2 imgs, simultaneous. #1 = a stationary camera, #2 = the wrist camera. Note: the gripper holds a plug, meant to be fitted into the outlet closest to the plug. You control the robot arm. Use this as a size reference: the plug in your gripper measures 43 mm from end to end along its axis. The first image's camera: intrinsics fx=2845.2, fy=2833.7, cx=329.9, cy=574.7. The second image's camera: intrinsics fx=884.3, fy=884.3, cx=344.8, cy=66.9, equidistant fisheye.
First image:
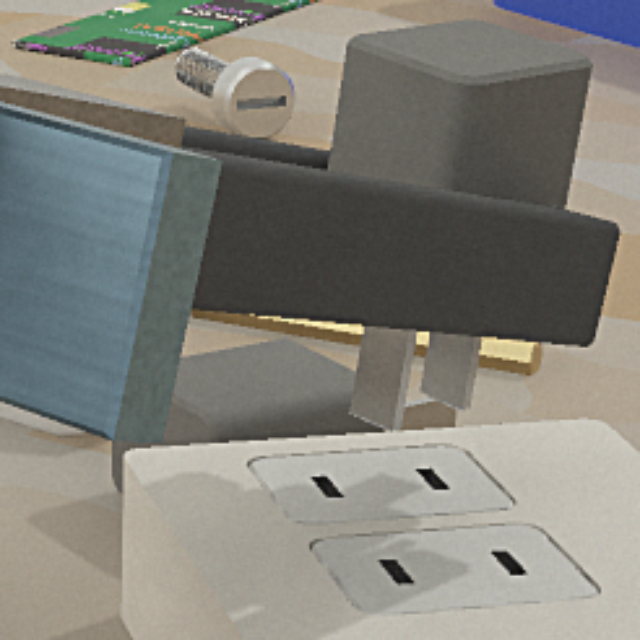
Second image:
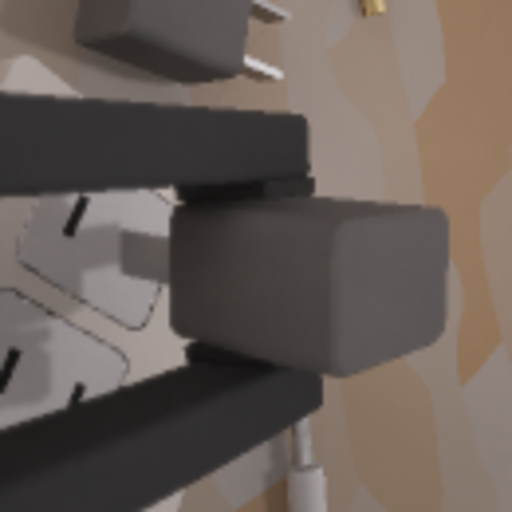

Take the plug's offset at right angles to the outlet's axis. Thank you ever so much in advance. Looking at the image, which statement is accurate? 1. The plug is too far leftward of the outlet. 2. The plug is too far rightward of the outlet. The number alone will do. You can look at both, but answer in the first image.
2
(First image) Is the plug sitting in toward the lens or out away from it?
out
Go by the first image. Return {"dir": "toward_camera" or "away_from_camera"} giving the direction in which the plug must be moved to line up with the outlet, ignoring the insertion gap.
{"dir": "toward_camera"}
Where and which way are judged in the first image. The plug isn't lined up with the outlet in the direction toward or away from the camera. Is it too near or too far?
Too far
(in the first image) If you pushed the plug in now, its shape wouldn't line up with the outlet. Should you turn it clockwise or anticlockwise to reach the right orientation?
Turn it clockwise.
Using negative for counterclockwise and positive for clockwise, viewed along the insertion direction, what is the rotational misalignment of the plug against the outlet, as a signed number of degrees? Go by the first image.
-33°
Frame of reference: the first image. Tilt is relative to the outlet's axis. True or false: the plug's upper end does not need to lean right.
true
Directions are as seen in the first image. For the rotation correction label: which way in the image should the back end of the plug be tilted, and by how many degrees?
Left, 6°
